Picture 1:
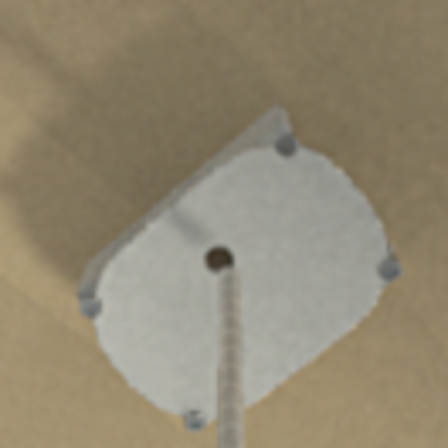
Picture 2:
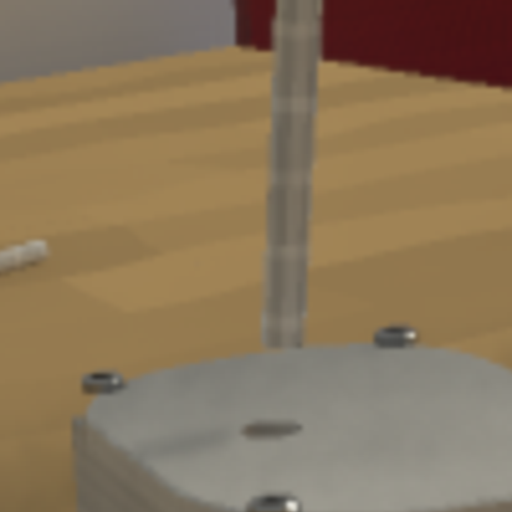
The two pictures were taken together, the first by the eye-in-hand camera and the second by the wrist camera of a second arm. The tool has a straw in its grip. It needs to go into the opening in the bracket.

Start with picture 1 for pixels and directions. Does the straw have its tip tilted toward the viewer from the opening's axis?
Yes

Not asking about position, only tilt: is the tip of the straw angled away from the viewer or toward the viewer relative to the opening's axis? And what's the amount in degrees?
5.6° toward

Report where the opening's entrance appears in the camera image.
(219, 260)

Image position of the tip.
(229, 276)

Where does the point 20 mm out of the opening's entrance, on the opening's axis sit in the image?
(218, 287)

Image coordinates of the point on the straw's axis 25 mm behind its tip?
(230, 324)

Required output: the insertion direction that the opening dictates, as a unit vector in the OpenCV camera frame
[0.02, -0.36, 0.93]

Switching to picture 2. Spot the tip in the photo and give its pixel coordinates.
(282, 343)

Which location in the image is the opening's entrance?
(270, 429)

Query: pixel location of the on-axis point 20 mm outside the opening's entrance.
(260, 240)

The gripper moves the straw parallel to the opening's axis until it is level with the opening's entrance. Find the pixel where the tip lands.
(286, 423)

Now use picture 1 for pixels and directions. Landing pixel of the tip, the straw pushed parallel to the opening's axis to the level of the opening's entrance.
(229, 264)

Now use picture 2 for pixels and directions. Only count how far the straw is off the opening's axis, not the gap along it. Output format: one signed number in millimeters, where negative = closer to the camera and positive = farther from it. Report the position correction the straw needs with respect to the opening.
-1.8

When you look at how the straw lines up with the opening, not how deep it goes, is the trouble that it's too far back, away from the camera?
Yes
